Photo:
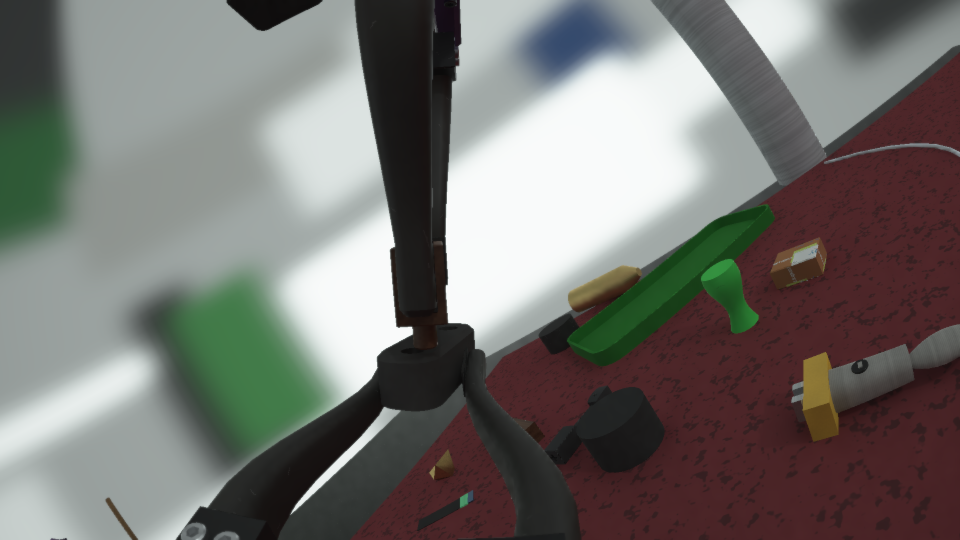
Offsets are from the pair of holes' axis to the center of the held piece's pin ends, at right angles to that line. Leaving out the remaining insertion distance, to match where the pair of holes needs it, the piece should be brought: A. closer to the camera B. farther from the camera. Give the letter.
B
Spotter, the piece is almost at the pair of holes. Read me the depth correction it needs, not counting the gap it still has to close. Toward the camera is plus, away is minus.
-4.6 mm
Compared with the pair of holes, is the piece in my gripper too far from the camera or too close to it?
It's too close to the camera.
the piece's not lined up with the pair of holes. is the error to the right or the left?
to the left
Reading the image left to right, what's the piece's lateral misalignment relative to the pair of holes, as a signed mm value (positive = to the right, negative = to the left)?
-1.4 mm
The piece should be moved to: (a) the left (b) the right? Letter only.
b
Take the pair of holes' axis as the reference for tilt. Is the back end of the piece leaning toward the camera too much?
Yes
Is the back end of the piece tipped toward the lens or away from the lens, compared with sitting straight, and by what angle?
Toward the lens, 2°
